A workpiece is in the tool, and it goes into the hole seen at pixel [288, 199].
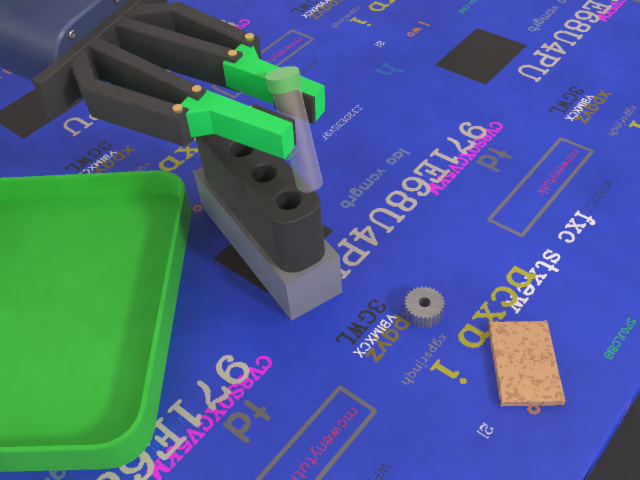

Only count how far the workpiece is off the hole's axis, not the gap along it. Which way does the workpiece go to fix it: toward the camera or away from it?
Away from the camera, 9.1 mm.
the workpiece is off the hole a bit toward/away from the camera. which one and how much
toward, 9.1 mm
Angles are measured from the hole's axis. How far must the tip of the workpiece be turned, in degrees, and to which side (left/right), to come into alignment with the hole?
7 degrees, left
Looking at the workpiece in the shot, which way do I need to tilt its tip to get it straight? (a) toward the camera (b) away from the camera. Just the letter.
b
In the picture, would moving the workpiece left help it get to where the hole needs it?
Yes
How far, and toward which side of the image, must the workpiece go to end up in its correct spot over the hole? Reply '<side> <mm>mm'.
left 12.0mm
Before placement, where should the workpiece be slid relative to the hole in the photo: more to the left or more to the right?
It should be slid more to the left.
